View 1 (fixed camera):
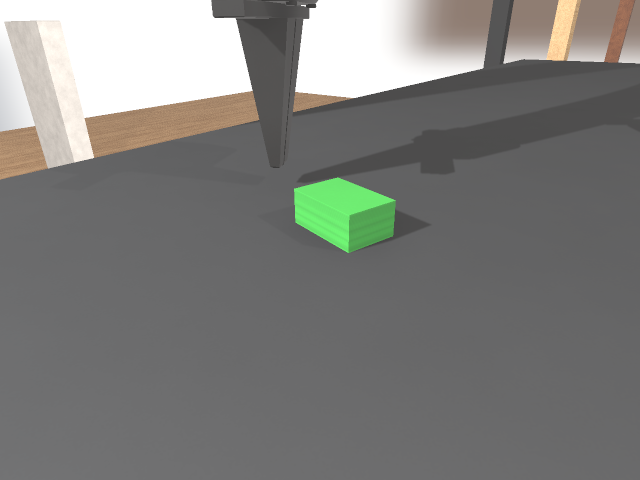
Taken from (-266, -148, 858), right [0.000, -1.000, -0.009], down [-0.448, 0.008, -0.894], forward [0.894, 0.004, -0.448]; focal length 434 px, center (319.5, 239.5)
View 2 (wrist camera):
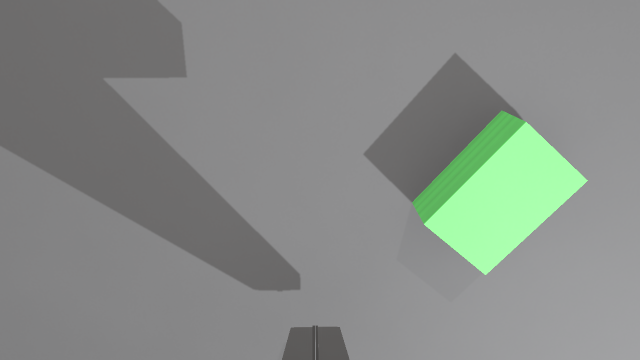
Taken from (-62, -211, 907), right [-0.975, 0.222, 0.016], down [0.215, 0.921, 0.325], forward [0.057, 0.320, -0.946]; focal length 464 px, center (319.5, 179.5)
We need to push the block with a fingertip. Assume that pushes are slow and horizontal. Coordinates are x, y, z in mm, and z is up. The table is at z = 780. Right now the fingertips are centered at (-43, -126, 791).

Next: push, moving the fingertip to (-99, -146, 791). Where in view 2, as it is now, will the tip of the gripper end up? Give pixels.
(497, 231)

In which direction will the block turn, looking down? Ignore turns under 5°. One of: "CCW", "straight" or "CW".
CCW

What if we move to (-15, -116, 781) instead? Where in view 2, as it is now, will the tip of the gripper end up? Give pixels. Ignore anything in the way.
(238, 353)

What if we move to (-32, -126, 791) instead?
(281, 338)

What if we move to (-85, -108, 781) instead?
(455, 333)

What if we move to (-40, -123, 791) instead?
(309, 340)
